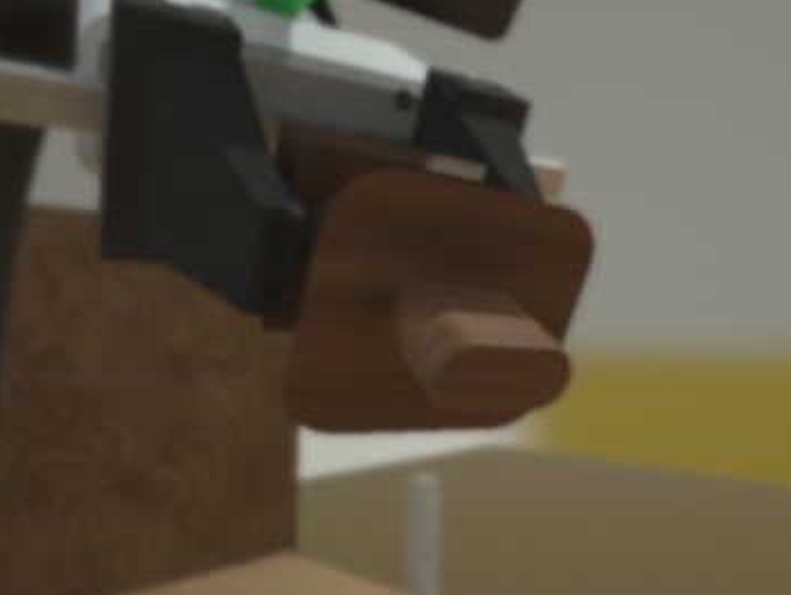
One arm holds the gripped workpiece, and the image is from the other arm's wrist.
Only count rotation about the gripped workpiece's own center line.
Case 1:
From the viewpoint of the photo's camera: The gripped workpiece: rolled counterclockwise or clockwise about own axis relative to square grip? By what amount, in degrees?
Clockwise, 4°
